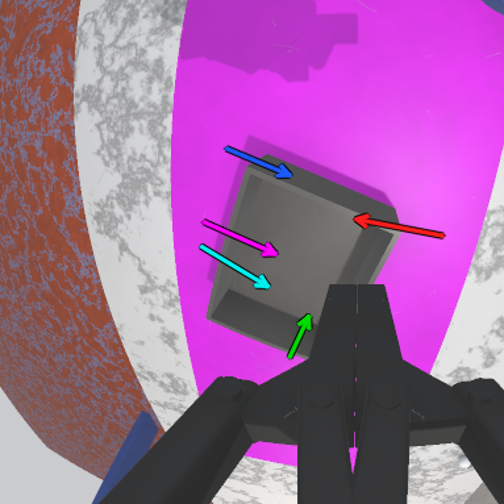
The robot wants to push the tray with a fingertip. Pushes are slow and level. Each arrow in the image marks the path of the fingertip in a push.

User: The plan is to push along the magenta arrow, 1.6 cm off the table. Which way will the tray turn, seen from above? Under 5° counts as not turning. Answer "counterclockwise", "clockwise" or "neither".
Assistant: neither
